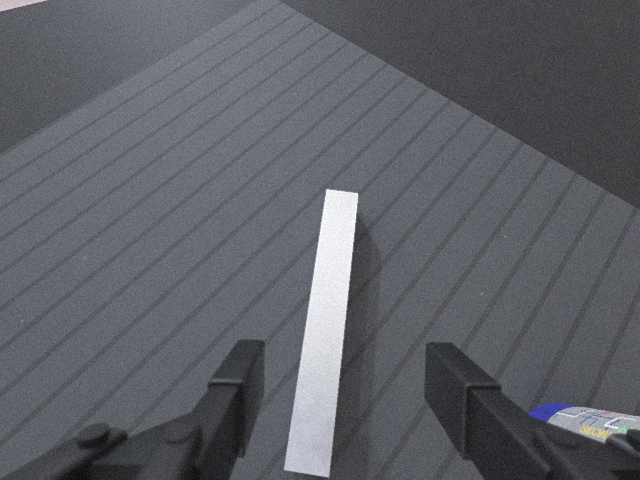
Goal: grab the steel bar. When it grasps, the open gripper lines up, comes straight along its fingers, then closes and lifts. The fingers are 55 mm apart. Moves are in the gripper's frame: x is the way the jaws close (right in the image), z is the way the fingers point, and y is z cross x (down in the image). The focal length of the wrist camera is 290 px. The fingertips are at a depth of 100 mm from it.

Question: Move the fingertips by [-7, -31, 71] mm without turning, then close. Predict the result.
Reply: It's held firmly, and lifts cleanly.
